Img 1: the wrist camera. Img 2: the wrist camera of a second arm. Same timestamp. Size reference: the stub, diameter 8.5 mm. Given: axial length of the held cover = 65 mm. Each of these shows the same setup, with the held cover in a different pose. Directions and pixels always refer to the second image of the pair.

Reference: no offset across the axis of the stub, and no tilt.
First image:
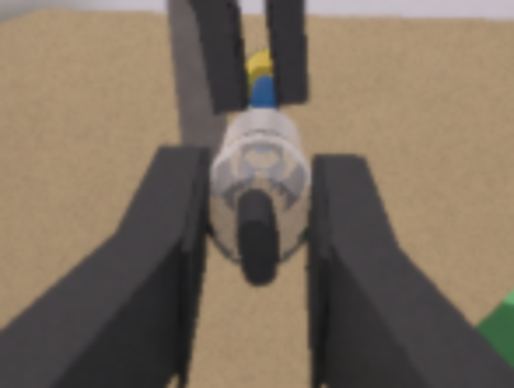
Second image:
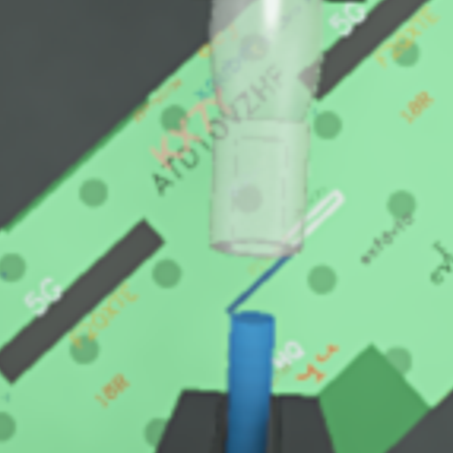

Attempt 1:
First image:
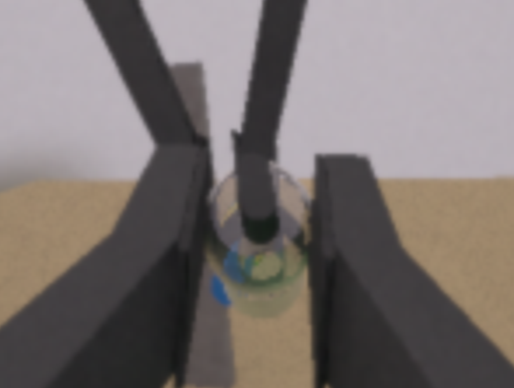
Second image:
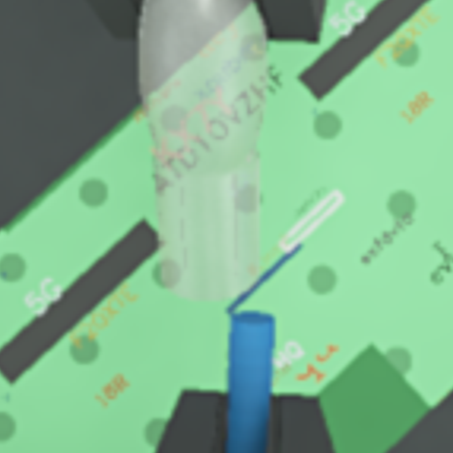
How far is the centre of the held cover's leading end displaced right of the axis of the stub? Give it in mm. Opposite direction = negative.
-7.9
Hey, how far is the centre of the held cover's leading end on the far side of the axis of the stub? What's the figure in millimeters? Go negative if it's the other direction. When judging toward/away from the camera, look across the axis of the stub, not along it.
-2.4
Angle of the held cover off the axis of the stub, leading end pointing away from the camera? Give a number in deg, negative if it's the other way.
20
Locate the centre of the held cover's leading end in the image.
(210, 273)
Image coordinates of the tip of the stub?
(253, 317)

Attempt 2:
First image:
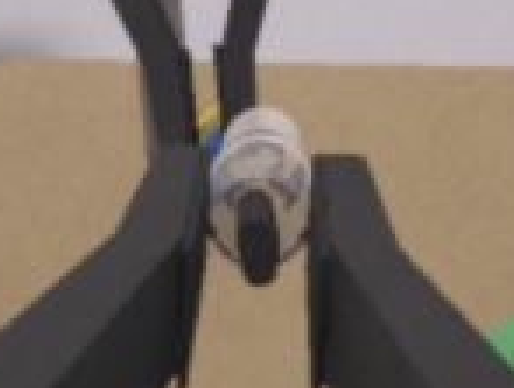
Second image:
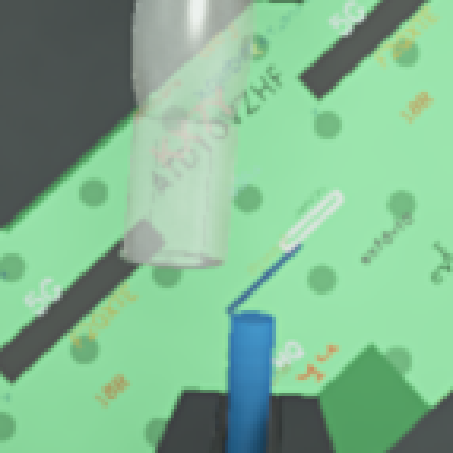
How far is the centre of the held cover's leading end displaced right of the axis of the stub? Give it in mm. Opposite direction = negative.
-14.0
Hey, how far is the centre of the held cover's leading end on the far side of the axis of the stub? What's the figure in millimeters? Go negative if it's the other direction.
-9.0
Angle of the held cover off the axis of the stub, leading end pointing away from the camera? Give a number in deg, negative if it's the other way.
-3
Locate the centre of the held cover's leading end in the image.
(174, 259)
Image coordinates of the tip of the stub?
(253, 317)
